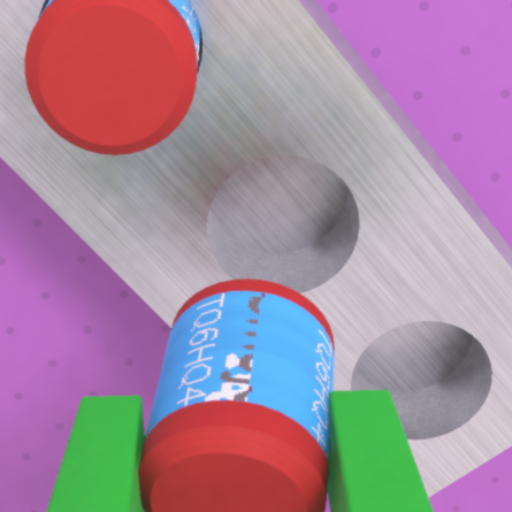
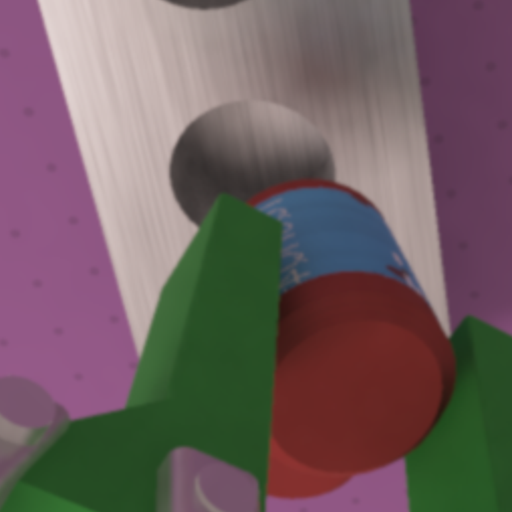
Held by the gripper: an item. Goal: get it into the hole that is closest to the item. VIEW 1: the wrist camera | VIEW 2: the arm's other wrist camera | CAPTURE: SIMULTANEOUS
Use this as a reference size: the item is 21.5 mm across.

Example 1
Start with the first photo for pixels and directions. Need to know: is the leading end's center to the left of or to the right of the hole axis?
Left

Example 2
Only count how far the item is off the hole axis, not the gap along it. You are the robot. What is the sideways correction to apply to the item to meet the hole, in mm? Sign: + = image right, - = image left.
+5 mm
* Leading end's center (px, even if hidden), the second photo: (301, 255)
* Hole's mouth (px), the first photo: (283, 227)
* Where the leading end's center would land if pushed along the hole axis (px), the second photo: (304, 163)

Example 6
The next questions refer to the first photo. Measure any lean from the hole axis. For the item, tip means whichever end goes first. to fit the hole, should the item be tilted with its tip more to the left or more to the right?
left
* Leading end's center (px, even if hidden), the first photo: (253, 335)

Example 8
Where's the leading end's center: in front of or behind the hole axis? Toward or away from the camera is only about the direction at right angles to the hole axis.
Behind

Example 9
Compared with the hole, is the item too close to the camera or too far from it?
Too far

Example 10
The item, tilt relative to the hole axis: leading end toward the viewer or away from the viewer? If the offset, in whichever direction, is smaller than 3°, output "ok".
Toward
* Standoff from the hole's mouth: 23 mm
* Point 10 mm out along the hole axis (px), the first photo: (286, 257)
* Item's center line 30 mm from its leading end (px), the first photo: (228, 506)
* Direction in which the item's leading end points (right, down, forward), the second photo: [-0.18, -0.42, 0.89]
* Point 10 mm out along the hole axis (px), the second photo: (248, 213)
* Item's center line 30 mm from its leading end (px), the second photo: (354, 397)
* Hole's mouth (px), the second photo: (252, 175)
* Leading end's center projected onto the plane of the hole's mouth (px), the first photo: (249, 260)

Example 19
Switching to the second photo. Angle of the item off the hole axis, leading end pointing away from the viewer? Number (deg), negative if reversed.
6

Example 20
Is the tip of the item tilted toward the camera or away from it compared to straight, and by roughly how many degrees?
Away from the camera, 6°
